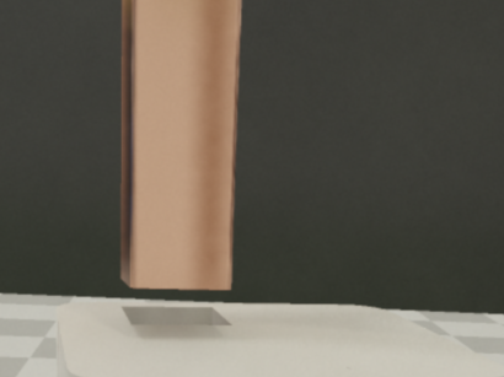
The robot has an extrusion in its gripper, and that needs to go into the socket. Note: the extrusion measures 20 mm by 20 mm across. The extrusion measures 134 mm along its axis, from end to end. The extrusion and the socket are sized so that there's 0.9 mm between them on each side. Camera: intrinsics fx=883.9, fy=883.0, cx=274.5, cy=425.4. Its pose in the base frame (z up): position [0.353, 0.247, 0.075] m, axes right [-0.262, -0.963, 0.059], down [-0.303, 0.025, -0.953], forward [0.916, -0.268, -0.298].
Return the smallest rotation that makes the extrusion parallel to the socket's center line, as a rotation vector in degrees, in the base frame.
[0, -3, 0]
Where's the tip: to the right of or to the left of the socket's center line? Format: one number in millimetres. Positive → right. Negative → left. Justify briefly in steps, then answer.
Tip at (174, 283), socket at (174, 315)
Gap along the axis ≈ 9.5 mm
Pushed straight in, it lands at (173, 329)
Its miss has a component of 0.9 px left
Scale that way ≈ 4.64 px/mm
Offset = 0.9 / 4.64 = 0.2 mm
So: -0.2
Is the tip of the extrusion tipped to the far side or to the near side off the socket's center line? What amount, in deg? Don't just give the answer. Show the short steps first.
Tip at (174, 283)
50 mm back along its center line: (179, 20)
If it were straight, that would be at (180, 18)
The difference has a component of 1.8 px to the far side
At about 0.7 px/mm, that's 1.8 / 0.7 = 2.6 mm
Its back end leans asin(2.6 / 50) = 3° that way, so its tip points to the near side
So: 3° to the near side
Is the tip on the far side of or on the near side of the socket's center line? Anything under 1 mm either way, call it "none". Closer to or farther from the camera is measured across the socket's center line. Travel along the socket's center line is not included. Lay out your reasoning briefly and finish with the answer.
Tip at (174, 283), socket at (174, 315)
Gap along the axis ≈ 9.5 mm
Pushed straight in, it lands at (173, 329)
Its miss has a component of 13.9 px to the near side
Scale that way ≈ 0.88 px/mm
Offset = 13.9 / 0.88 = 15.8 mm
So: Near side
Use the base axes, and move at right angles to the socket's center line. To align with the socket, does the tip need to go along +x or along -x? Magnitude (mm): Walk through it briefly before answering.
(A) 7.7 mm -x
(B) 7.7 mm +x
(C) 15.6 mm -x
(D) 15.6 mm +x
Move right ≈ 0.2 mm, along [-0.16, -0.99, 0.00]
Move to the far side ≈ 15.8 mm, along [0.99, -0.16, 0.00]
x: 0.2 × -0.16 + 15.8 × 0.99 = 15.6 mm
So: D
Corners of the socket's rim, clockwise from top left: (120, 306), (212, 307), (232, 325), (131, 324)
